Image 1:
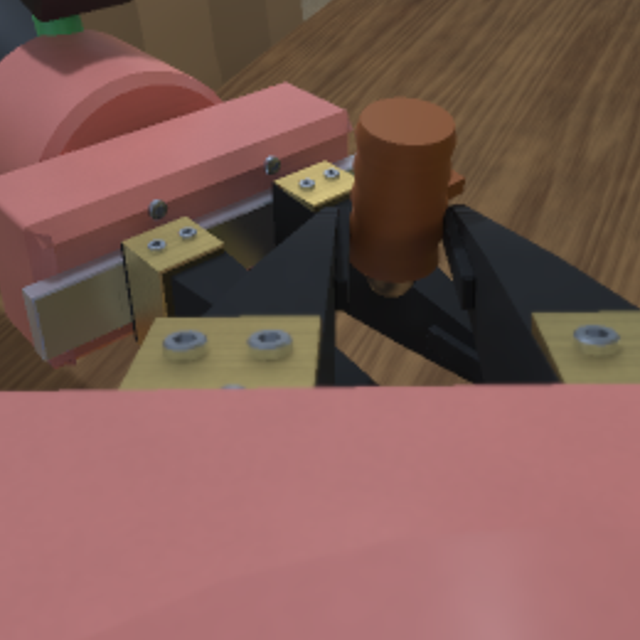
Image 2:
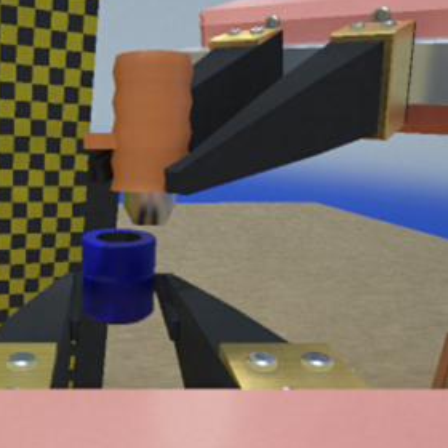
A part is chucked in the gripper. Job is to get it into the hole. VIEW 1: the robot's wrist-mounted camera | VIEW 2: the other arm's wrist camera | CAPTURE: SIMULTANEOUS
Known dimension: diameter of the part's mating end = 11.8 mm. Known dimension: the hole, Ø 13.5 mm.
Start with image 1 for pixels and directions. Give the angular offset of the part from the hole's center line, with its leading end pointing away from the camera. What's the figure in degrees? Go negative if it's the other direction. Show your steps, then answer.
Leading end at (389, 283)
30 mm back along its center line: (404, 150)
If it were straight, that would be at (390, 142)
The difference has a component of 6.6 px closer to the camera
At about 2.54 px/mm, that's 6.6 / 2.54 = 2.6 mm
Its rear end leans asin(2.6 / 30) = 5° that way, so its leading end points farther from the camera
So: 5
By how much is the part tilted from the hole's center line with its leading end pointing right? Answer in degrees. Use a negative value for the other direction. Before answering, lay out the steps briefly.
Leading end at (389, 283)
30 mm back along its center line: (404, 150)
If it were straight, that would be at (390, 142)
The difference has a component of 15.5 px right
At about 5.72 px/mm, that's 15.5 / 5.72 = 2.7 mm
Its rear end leans asin(2.7 / 30) = 5° that way, so its leading end points left
So: -5
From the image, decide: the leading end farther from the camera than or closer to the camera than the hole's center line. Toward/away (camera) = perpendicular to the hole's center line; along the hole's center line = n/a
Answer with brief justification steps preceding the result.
Image 1: leading end at (389, 283), hole at (552, 414)
Image 2: leading end at (148, 224), hole at (118, 236)
Let g be the gap along the axis, d the offset away from image 1's camera, and s the offset to the right in image 1
s ≈ -30.8 mm
In image 1 it looks 19.2 mm out along the axis: 0.75 g + 0.66 d + 0.08 s = 19.2
In image 2 it looks 2.9 mm out along the axis: 0.97 g - 0.17 d + 0.18 s = 2.9
Solving: g = 12.1 mm, d = 19.1 mm
So: Farther
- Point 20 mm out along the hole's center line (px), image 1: (563, 322)
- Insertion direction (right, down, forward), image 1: [0.02, 0.88, 0.48]
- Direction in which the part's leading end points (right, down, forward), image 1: [-0.05, 0.82, 0.57]
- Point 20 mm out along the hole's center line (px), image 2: (119, 167)
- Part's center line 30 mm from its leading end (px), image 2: (152, 86)
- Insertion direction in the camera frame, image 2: [0.00, 0.95, 0.33]
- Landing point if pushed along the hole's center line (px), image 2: (147, 274)
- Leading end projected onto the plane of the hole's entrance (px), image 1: (389, 334)
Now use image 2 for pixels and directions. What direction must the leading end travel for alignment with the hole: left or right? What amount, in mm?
Left, 7.6 mm
